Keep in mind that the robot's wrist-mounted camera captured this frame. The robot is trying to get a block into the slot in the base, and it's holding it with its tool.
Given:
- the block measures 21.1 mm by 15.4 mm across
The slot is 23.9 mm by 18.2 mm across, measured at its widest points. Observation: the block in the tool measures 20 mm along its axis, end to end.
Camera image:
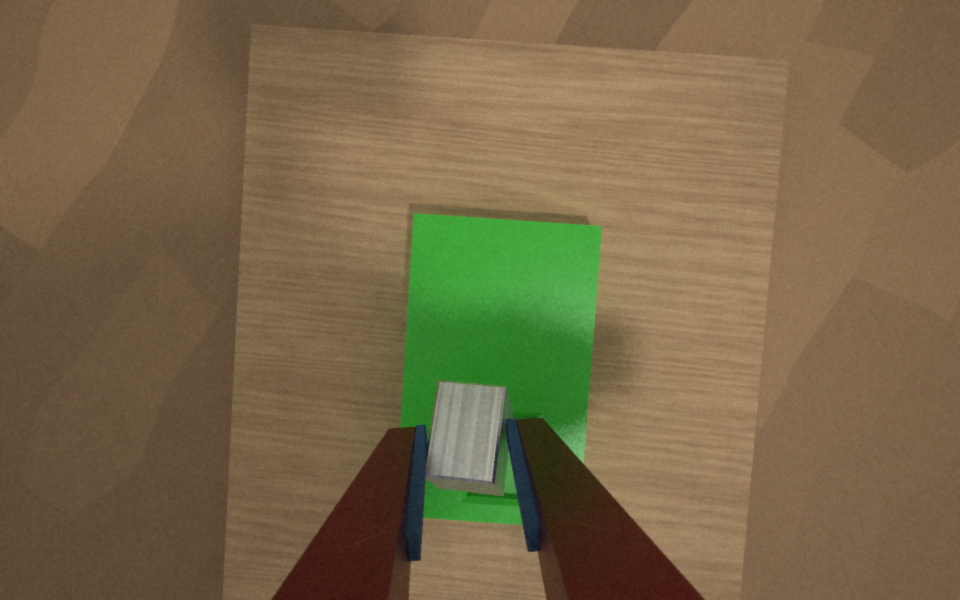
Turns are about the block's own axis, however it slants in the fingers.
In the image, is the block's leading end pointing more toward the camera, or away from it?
away

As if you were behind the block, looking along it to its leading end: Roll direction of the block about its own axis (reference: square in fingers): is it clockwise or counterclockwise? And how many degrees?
clockwise, 12°

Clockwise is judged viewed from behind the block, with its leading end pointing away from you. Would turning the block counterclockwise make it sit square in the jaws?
yes

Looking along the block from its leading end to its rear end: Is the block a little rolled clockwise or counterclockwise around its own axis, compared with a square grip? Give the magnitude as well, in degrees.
counterclockwise, 12°

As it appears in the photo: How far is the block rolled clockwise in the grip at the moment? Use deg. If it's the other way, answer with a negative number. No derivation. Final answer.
+12
